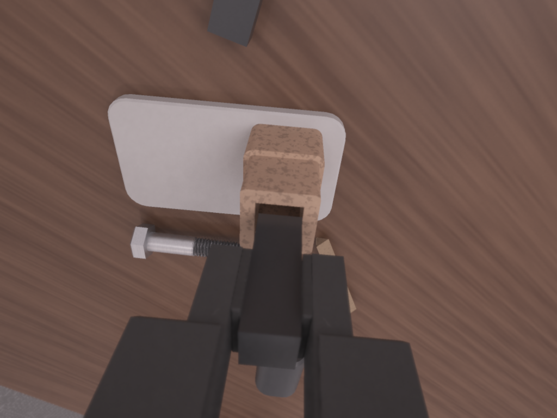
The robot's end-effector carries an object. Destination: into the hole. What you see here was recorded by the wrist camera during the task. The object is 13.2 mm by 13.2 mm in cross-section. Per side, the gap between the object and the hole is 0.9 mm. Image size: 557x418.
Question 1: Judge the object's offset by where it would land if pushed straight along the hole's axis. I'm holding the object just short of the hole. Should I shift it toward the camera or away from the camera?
I should shift it toward the camera.
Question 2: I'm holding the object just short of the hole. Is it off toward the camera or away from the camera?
It's off away from the camera.
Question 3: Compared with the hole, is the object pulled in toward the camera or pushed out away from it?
Pushed out
